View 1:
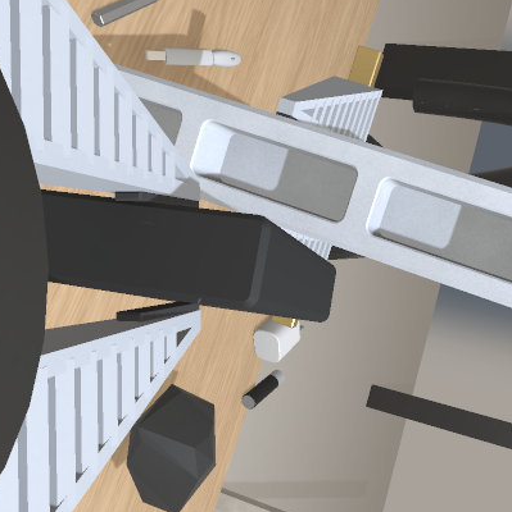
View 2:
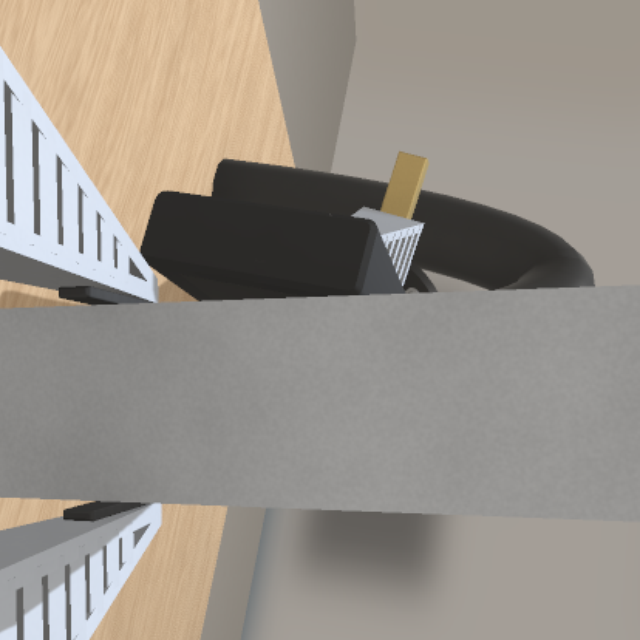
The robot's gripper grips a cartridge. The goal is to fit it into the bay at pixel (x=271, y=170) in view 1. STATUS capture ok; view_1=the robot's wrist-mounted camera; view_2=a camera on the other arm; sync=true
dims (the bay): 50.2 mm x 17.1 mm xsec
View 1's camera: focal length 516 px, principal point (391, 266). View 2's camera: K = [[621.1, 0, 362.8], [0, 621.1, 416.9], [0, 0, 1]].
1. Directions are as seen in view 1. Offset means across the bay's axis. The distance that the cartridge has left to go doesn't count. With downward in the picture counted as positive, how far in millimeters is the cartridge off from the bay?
+32.8 mm

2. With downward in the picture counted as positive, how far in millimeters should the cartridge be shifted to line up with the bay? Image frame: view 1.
-32.8 mm

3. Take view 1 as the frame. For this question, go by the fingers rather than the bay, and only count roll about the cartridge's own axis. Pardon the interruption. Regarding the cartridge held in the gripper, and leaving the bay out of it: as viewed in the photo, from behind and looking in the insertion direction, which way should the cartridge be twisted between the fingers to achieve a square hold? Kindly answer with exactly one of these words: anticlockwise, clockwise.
anticlockwise

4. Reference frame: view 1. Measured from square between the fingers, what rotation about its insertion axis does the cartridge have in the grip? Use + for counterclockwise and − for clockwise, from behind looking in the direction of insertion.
-7°

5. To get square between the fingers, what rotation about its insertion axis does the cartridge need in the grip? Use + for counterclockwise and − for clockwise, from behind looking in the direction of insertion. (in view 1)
7°

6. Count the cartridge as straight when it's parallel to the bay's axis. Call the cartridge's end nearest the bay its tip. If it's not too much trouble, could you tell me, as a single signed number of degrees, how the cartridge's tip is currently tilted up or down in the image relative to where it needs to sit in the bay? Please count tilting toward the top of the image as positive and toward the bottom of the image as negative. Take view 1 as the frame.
-11°

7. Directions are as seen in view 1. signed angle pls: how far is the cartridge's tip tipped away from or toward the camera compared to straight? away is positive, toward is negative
+3°

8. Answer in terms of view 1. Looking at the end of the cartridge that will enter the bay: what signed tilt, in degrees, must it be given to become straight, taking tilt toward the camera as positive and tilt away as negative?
3°

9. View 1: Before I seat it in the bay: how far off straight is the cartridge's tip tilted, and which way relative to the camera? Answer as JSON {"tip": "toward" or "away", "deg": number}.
{"tip": "away", "deg": 3}

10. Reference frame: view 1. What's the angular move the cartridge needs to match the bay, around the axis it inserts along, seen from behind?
12 degrees clockwise
